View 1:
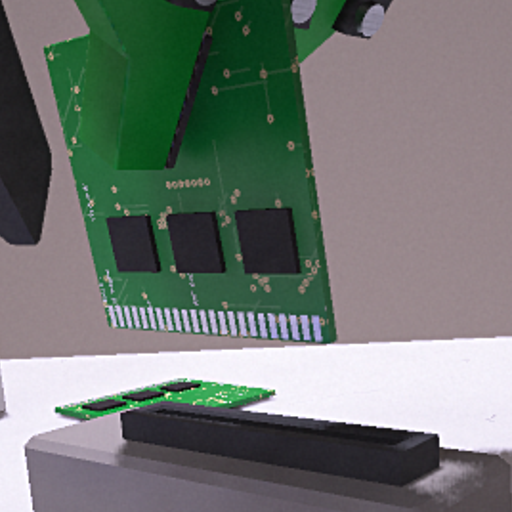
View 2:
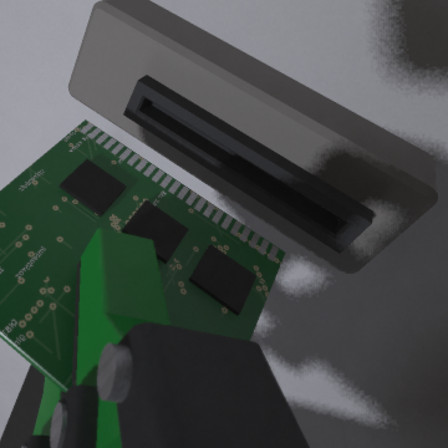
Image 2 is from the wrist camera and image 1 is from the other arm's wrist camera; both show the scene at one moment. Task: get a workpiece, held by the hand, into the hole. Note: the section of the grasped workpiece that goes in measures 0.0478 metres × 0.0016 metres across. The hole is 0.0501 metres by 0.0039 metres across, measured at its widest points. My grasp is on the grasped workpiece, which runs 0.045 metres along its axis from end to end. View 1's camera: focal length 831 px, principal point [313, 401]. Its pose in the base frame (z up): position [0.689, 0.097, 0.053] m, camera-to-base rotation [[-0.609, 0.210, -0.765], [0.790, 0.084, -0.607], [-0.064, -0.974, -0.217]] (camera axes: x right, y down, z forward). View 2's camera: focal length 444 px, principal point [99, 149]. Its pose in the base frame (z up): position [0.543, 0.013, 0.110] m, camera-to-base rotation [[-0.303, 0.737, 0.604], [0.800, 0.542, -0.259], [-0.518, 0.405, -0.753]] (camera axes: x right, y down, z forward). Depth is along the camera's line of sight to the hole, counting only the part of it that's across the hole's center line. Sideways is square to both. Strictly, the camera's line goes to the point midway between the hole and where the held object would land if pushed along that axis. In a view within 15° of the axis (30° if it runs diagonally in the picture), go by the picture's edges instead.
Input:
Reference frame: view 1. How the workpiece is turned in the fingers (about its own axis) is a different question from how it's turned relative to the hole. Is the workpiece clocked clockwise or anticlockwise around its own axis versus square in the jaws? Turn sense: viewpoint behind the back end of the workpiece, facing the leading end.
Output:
anticlockwise
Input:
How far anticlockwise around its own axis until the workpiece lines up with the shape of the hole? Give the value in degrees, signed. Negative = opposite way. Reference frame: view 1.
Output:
1
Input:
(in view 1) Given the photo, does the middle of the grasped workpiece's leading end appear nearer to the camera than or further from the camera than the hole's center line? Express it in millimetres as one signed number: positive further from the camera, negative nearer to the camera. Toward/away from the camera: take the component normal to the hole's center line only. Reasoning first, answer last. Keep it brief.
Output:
View 1: leading end at [210, 333], hole at [263, 422]
View 2: leading end at [178, 183], hole at [234, 163]
Let g be the gap along the axis, d the offset away from view 1's camera, and s the offset to the right in view 1
s ≈ -6.9 mm
In view 1 it looks 14.3 mm out along the axis: 0.97 g + 0.24 d + 0.01 s = 14.3
In view 2 it looks 9.5 mm out along the axis: 0.51 g - 0.62 d - 0.59 s = 9.5
Solving: g = 14.1 mm, d = 2.8 mm
Answer: 2.8
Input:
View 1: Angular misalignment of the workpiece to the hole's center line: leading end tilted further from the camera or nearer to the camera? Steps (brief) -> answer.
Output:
If it were straight, the workpiece would be seen about 83° from end-on
It's seen about 76° from end-on
Its back end leans 83 - 76 = 7° nearer to the camera, so its leading end points further from the camera
Answer: further
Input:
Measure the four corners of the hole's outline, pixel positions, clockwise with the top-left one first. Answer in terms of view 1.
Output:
[145, 410], [162, 405], [408, 437], [392, 444]
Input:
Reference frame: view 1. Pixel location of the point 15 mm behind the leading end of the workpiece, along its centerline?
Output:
[192, 237]
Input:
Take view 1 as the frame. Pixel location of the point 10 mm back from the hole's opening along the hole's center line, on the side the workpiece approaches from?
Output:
[258, 359]
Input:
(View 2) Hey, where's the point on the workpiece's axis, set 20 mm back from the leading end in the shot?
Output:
[129, 248]
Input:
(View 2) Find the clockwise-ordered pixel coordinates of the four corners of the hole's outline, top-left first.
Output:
[143, 98], [347, 224], [335, 236], [137, 111]
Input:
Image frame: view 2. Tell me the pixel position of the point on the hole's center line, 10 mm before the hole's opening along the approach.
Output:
[220, 184]
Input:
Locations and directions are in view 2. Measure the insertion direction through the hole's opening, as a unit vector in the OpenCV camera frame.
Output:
[0.52, -0.40, 0.75]
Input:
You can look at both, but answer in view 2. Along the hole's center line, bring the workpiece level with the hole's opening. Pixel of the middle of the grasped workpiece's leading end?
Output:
[202, 155]
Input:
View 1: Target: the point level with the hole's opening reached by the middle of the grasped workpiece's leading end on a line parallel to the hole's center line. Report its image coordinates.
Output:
[218, 422]
